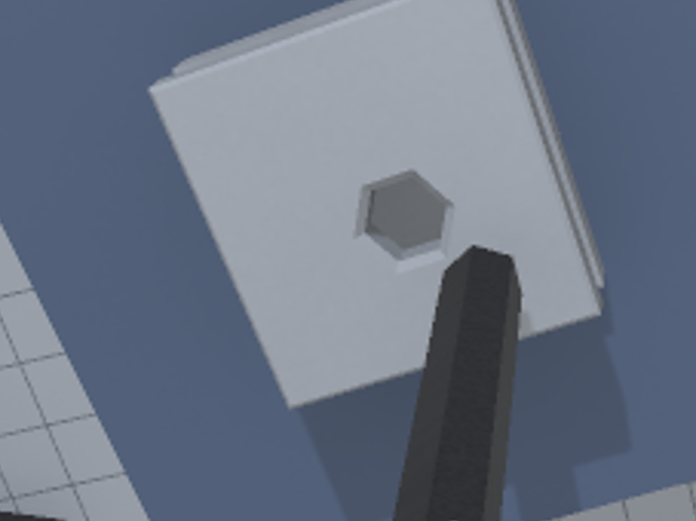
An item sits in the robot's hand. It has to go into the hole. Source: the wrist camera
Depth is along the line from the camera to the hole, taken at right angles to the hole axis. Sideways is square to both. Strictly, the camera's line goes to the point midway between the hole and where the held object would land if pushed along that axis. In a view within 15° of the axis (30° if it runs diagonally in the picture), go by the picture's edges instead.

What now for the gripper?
Tilt the item's rear end 3° to the left and 3° toward the viewer, pivoting on its tip. Twist it 24° clockwise, as seen from its rear end. Shift the item 7.5 mm to the left and 0.9 mm toward the viewer. Then push it straight in.

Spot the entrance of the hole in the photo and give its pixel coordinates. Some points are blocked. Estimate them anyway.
(404,222)

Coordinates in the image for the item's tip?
(483,280)

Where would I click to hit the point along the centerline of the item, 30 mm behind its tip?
(455,466)

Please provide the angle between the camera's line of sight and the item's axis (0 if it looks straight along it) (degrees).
23°

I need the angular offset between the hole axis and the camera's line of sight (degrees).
19°

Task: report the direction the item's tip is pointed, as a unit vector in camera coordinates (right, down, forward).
[0.04, -0.54, 0.84]

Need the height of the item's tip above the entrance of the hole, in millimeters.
3.6 mm

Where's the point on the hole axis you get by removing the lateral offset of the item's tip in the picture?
(397,235)

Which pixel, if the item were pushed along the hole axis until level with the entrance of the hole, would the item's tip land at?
(487,266)

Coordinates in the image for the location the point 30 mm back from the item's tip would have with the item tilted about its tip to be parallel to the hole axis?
(439,434)
